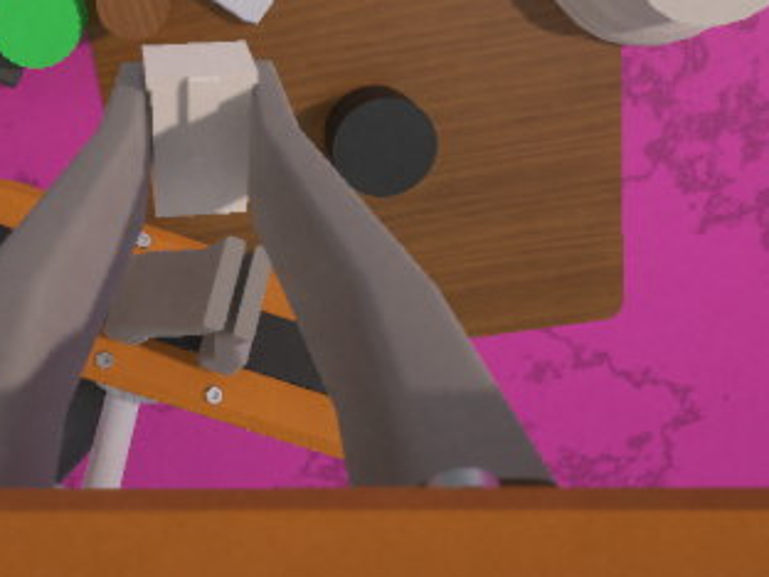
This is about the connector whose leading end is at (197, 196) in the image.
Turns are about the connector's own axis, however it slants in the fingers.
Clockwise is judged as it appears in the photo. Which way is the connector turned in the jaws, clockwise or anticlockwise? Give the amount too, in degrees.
Anticlockwise, 6.6°
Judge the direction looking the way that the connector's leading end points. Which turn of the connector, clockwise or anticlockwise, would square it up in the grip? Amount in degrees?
Clockwise, 6.6°
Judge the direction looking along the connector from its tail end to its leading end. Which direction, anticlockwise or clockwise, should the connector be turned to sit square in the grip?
Clockwise
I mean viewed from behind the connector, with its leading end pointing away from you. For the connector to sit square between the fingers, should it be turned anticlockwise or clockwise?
Clockwise
